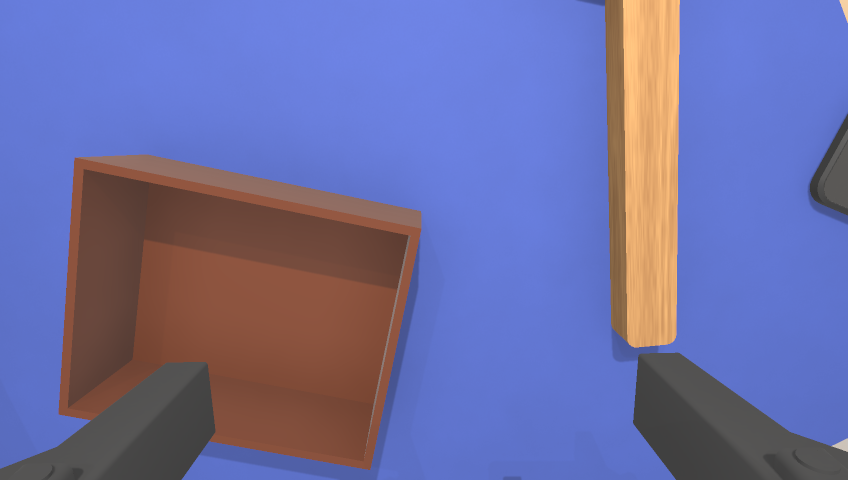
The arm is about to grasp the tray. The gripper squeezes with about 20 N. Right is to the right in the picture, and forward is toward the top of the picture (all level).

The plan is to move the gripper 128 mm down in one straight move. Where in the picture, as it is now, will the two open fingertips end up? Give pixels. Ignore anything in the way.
[327, 255] and [515, 252]

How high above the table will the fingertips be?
33 mm

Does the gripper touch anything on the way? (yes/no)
no

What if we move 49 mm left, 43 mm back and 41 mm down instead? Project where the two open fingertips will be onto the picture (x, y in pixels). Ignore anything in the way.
[124, 455] and [409, 450]

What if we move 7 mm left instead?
[176, 398] and [601, 390]

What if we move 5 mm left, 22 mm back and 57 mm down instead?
[275, 369] and [539, 364]

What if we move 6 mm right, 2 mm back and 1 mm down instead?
[242, 403] and [662, 395]

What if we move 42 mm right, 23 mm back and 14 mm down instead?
[413, 452] and [771, 445]

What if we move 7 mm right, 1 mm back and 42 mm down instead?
[296, 328] and [595, 323]

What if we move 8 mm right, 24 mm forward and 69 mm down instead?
[314, 228] and [574, 223]
